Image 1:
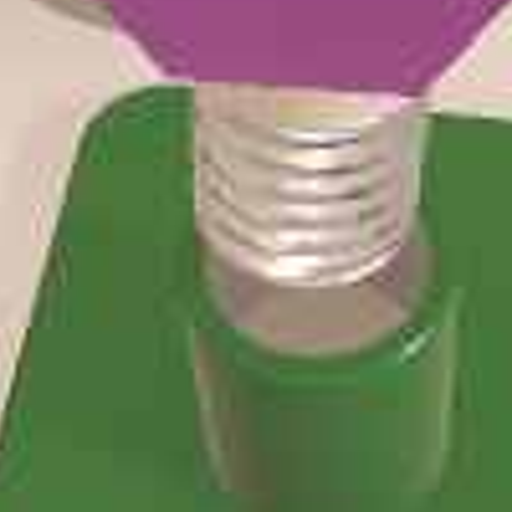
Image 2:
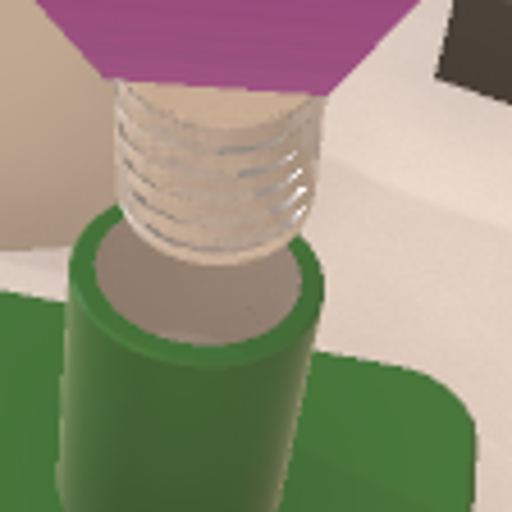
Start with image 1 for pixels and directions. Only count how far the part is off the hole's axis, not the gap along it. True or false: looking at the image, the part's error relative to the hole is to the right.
False
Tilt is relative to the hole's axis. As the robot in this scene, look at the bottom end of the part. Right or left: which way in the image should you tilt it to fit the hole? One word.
right
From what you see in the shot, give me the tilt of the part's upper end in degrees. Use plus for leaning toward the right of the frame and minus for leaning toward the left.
4.8°
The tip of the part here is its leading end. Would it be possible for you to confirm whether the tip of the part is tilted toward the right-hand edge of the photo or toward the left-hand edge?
It is tilted toward the left-hand edge.
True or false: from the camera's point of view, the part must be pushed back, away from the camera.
True
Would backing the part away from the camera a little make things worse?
No
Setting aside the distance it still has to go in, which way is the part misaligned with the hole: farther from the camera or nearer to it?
Nearer
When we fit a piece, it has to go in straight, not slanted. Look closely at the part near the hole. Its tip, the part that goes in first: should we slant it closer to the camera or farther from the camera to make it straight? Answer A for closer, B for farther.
B
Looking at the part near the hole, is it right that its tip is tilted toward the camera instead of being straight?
Yes
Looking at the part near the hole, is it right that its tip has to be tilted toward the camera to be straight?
No
